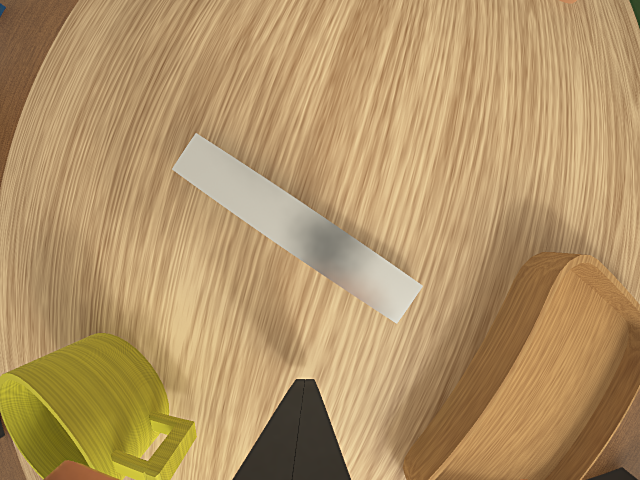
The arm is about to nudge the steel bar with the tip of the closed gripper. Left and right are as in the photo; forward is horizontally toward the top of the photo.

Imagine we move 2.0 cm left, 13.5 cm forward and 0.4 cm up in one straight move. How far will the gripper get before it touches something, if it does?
About 6.7 cm

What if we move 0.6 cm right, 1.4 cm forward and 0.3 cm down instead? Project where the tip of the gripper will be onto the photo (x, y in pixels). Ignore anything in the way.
[317, 356]
